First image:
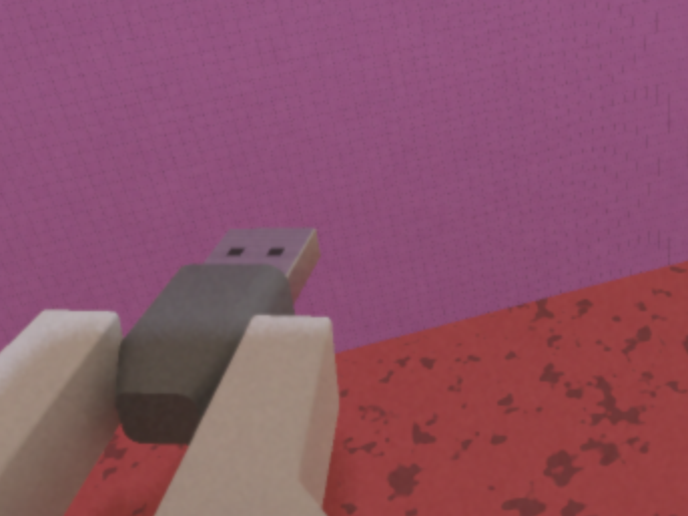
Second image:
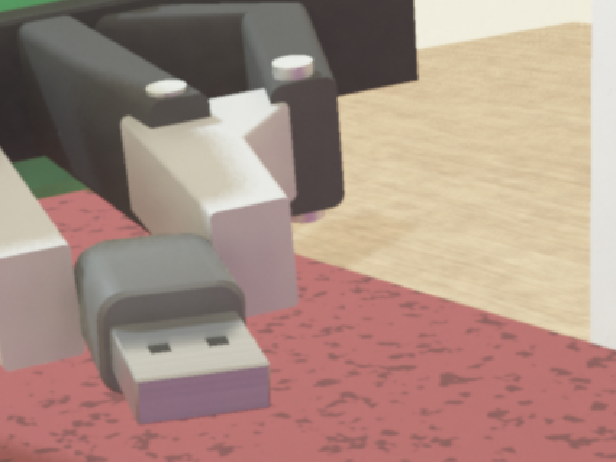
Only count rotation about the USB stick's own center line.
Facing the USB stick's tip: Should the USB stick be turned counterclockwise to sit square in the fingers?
yes

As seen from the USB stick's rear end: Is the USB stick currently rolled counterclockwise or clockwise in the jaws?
counterclockwise

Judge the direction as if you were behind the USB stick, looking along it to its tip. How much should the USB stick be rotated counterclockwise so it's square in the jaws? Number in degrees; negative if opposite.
-4
